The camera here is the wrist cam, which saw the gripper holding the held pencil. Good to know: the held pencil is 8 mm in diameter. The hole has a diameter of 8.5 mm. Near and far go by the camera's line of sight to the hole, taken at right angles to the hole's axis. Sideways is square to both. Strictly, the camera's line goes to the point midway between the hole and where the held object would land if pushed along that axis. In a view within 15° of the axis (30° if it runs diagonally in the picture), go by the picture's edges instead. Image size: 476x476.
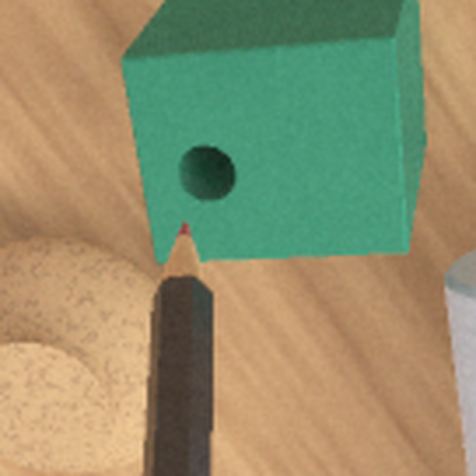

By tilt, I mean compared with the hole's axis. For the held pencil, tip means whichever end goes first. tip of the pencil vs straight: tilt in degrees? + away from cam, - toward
-8°
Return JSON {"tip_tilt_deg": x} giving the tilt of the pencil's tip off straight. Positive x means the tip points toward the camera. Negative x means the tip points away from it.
{"tip_tilt_deg": 8}
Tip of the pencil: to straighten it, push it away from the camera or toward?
Away
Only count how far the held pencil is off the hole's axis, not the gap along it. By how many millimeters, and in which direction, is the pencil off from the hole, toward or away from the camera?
1 mm away from the camera
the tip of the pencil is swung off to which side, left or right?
left
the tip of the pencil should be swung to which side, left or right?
right
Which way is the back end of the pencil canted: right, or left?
It's canted right.
